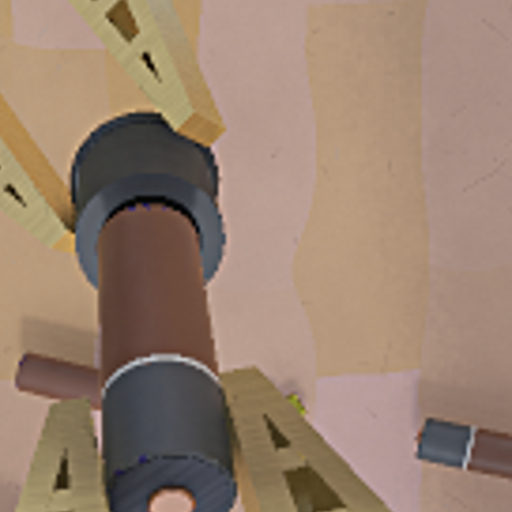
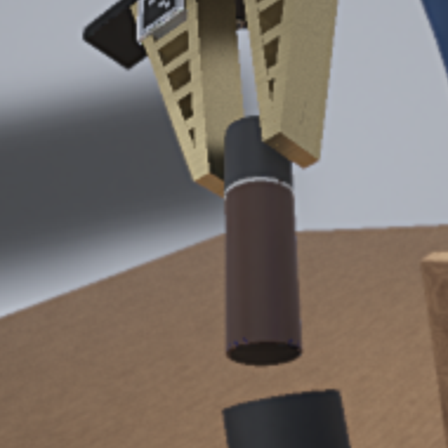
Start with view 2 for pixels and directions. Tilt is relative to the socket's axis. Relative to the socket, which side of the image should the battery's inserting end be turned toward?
Right
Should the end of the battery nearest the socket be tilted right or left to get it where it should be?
right
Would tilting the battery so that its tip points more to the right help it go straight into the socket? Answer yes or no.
yes
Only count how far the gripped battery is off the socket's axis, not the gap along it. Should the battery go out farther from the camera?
Yes
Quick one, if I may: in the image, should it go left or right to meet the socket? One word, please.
right
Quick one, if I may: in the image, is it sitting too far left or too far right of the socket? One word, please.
left
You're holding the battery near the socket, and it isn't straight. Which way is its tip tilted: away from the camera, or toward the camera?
toward
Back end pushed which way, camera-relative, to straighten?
Toward the camera.
